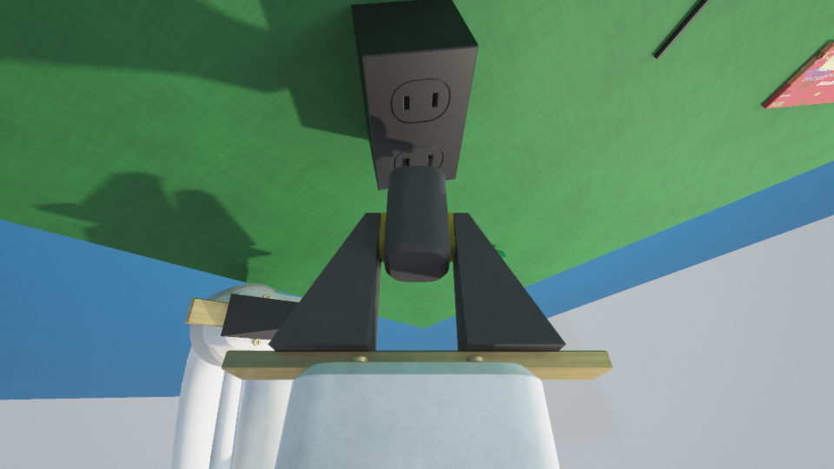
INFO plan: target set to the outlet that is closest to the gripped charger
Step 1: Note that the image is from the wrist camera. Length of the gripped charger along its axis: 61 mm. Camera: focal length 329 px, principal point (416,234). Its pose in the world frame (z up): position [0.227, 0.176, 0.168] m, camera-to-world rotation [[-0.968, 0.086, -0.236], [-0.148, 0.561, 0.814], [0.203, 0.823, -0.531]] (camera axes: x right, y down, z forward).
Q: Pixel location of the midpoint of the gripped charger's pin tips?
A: (417,162)

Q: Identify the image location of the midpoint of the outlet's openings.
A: (418,162)

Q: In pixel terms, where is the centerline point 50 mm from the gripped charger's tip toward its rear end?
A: (417,245)

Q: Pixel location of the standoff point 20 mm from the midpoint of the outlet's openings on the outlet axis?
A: (427,190)

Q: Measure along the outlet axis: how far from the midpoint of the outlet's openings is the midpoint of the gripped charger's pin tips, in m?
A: 0.0071 m

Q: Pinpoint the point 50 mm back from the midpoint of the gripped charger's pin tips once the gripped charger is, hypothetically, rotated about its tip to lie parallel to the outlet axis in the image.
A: (440,246)

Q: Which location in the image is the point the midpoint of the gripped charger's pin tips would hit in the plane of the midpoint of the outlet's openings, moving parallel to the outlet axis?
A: (414,153)

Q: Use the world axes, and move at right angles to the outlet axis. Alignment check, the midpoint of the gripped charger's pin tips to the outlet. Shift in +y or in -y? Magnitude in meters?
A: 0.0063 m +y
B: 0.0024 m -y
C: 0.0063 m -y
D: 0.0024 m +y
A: A

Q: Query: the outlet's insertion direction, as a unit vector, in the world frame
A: [0.00, 0.00, -1.00]

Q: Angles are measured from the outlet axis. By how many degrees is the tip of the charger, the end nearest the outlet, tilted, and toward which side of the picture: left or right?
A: 11° to the right

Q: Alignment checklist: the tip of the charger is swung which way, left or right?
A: right

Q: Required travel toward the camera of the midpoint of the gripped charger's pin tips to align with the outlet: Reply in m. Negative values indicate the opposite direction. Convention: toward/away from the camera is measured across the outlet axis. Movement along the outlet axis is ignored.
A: -0.0072

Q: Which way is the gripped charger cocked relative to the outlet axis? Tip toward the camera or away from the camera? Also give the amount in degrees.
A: away, 5 degrees

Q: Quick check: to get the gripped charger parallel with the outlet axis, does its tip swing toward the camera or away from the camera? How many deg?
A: toward, 5 degrees

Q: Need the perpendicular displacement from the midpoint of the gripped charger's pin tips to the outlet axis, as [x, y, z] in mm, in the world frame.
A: [-3.5, 6.3, 0.0]

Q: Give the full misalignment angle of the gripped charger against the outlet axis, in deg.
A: 12 degrees
